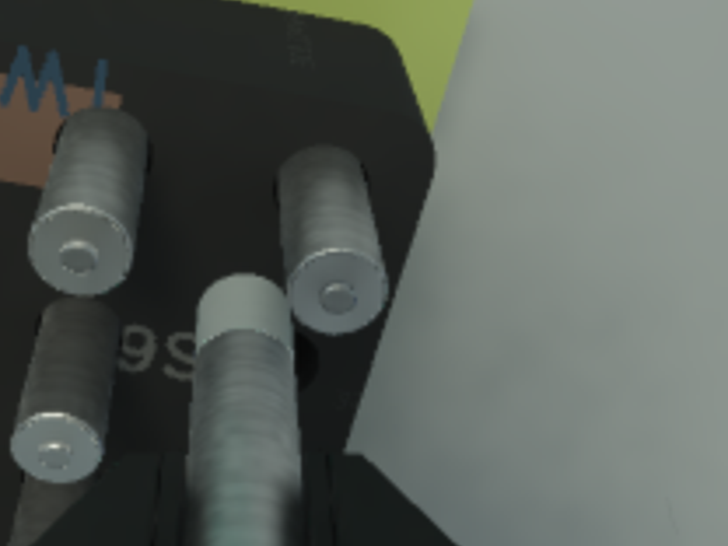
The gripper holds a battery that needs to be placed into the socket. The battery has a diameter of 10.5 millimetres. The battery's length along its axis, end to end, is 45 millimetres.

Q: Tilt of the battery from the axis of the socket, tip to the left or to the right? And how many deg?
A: Right, 0.5 degrees
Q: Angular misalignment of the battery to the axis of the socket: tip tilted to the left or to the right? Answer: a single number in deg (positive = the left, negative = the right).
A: -0.5
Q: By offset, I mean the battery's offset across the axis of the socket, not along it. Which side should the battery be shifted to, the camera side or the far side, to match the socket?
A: The far side, 18.7 mm.
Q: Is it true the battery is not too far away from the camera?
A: Yes
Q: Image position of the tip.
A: (244, 312)
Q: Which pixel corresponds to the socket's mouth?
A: (276, 363)
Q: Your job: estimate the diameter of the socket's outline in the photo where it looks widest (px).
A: 87 px
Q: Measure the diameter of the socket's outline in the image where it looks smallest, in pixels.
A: 69 px
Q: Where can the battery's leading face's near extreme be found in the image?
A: (242, 274)
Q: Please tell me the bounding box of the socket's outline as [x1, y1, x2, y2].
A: [233, 327, 319, 397]
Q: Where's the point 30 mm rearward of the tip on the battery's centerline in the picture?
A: (244, 493)
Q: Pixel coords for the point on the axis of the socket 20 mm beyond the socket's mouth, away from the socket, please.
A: (282, 463)
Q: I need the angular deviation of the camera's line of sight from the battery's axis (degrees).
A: 32.7 degrees
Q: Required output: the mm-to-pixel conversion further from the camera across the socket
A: 6.0
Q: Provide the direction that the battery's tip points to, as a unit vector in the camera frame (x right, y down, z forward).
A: [0.00, -0.56, 0.83]
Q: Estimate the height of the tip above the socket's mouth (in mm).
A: 15.3 mm
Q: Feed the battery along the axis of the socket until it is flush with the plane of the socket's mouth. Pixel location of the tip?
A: (242, 244)
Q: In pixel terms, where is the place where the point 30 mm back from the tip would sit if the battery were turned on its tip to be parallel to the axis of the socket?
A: (247, 497)
